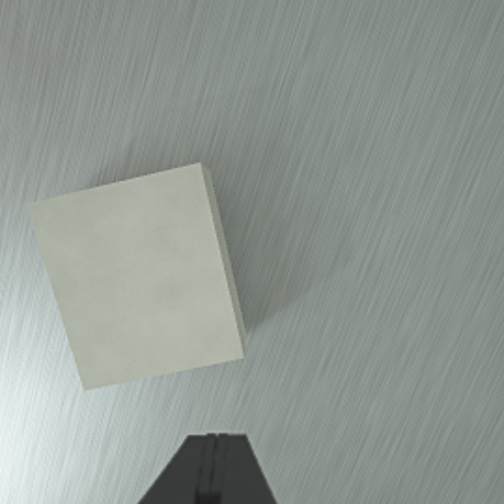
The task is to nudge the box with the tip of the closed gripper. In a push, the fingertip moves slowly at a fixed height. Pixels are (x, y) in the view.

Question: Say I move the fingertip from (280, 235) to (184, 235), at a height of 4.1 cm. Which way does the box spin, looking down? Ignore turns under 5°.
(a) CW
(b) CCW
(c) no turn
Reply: b

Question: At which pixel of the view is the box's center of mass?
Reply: (149, 277)

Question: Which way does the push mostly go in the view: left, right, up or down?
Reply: left
